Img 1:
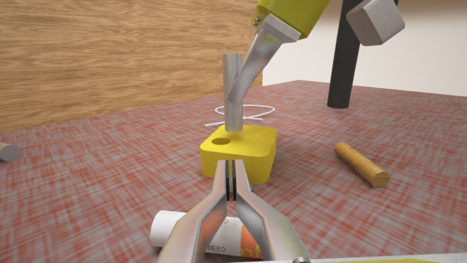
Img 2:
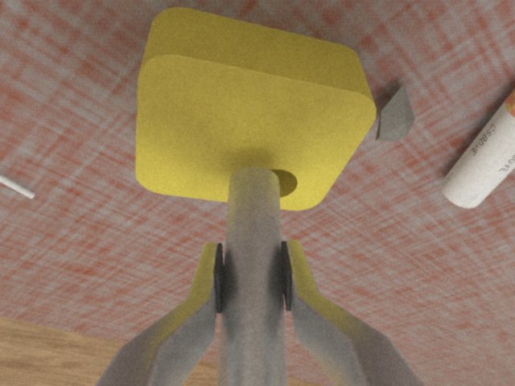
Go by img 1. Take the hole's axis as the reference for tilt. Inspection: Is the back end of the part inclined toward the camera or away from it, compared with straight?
The back end is inclined 2° away from the camera.
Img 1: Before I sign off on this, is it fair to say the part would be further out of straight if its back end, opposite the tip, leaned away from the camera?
Yes
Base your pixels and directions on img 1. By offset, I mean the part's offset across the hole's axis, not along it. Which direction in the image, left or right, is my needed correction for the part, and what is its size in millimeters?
Left, 13.7 mm
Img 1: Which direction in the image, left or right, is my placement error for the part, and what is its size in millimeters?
Right, 13.7 mm
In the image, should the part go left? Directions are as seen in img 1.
Yes
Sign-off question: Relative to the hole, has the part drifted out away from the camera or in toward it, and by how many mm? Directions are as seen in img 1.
Out away from the camera, 7.8 mm
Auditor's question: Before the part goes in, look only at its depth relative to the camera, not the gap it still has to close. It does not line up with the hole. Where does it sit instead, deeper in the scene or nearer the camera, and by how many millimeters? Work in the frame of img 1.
Deeper in the scene, 7.8 mm
